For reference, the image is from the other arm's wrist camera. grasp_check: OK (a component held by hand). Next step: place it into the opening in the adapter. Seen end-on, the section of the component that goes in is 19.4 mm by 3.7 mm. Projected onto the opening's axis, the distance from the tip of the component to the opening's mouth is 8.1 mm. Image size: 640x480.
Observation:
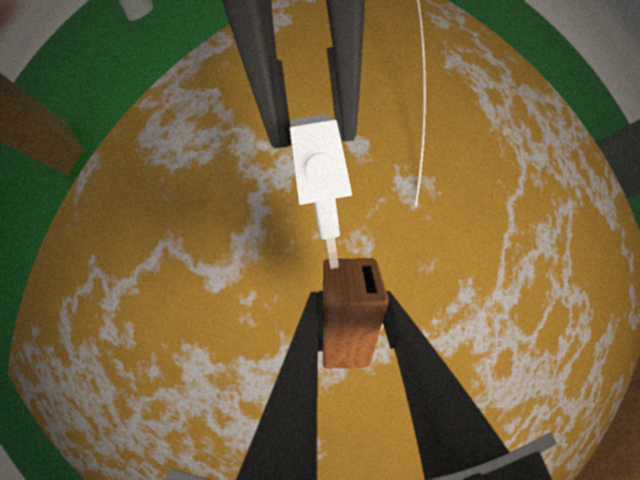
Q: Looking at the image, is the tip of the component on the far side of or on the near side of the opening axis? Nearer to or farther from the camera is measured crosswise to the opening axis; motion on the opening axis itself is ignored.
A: Far side

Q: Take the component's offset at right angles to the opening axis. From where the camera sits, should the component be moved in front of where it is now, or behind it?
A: in front

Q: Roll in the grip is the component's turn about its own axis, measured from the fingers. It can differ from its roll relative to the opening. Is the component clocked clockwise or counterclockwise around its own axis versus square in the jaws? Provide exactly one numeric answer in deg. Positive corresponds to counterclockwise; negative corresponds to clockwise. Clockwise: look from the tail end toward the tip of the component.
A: 16

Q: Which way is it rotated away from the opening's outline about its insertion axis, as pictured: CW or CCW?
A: CCW

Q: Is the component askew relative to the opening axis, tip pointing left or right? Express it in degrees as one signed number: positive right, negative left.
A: 8

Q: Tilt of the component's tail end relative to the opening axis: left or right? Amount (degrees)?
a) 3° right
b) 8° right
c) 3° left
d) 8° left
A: d

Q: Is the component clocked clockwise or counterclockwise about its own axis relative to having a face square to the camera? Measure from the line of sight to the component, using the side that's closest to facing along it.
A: Counterclockwise

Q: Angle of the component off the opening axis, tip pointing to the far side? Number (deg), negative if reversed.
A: 2

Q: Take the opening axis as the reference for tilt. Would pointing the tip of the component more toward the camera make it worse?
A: No

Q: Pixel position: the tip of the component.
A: (331, 256)

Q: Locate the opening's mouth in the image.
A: (369, 278)

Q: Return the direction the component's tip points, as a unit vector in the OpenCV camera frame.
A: [0.15, 0.83, 0.55]

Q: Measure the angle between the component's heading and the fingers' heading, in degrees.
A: 7°

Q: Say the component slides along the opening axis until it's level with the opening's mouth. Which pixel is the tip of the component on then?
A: (331, 269)

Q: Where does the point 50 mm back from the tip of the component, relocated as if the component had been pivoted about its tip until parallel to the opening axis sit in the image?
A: (334, 155)

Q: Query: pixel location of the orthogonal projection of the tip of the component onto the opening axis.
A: (371, 265)
